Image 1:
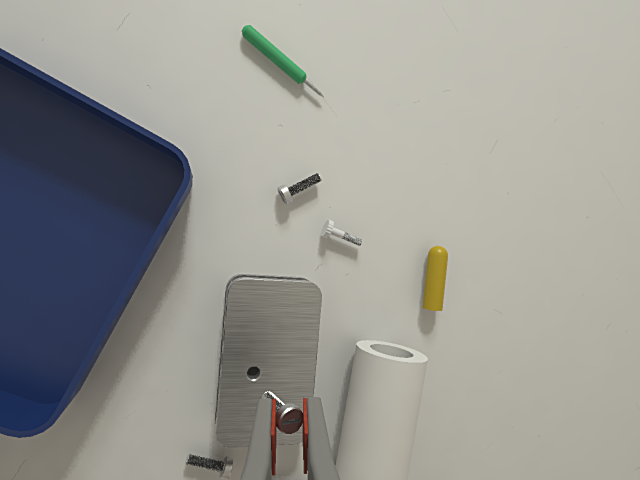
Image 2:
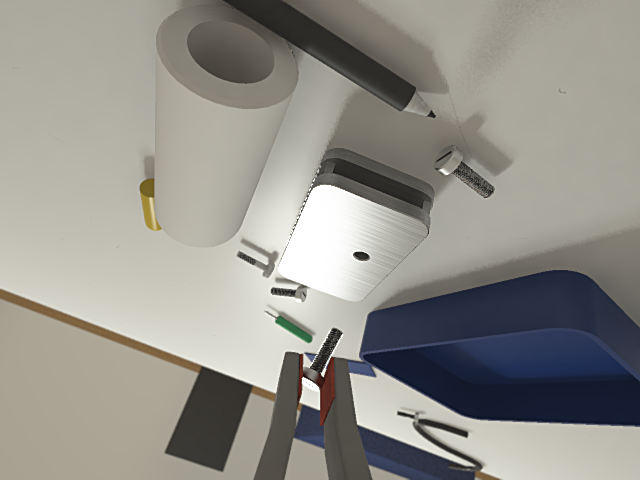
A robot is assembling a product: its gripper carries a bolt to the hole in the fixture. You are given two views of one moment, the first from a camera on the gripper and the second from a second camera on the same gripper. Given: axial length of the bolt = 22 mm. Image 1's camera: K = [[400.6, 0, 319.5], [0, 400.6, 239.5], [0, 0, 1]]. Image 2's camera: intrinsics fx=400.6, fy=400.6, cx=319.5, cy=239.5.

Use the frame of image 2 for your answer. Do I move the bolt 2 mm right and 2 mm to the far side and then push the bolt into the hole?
No. That move goes the wrong way. Tilt the bolt's rear end 14° right, pivoting on its tip. Shift the bolt 2 mm right and 2 mm to the near side. Then guide it straight in.
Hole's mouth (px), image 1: x=253, y=373
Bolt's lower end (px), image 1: x=267, y=397
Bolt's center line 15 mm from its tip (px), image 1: x=283, y=413
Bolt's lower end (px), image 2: x=337, y=331
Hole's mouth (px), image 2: x=361, y=256
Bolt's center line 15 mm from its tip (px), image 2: x=318, y=365
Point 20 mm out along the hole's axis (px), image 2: x=350, y=298
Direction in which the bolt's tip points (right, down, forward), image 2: [0.48, -0.71, 0.52]
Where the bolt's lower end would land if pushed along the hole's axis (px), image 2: x=356, y=257
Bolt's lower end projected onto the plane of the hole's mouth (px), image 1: x=257, y=367
